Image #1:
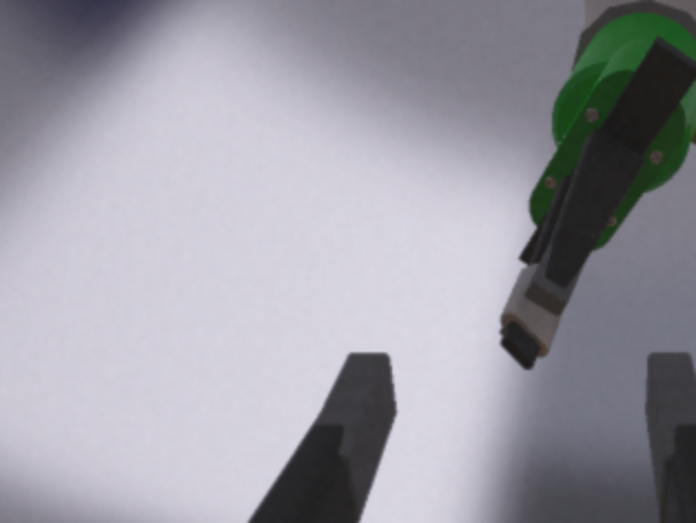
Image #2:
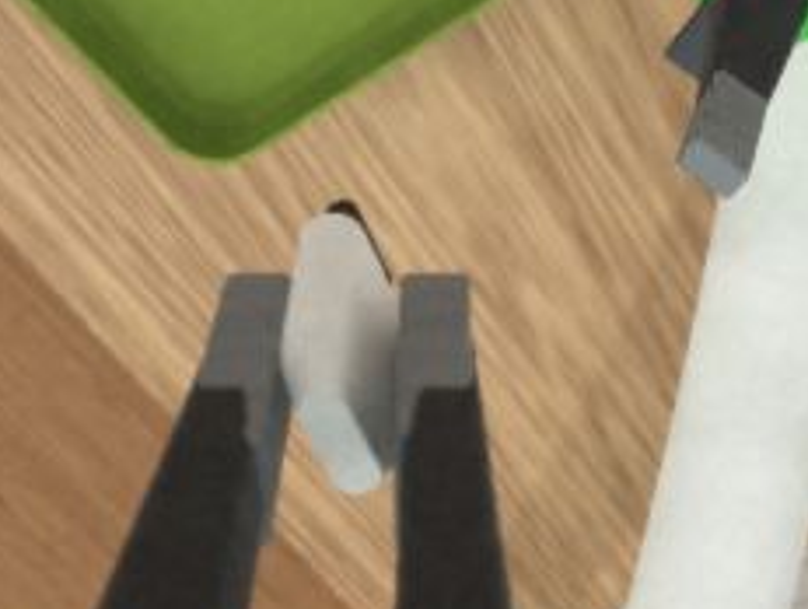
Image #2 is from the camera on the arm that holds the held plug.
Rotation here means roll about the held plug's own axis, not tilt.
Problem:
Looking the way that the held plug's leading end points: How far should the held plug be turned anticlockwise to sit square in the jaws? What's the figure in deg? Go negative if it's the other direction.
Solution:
-22
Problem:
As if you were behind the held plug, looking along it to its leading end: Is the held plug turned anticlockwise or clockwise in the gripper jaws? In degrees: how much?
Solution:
22° anticlockwise
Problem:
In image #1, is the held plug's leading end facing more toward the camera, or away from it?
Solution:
Toward
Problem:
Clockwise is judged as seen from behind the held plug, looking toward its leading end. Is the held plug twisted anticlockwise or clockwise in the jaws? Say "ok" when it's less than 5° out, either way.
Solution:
Anticlockwise
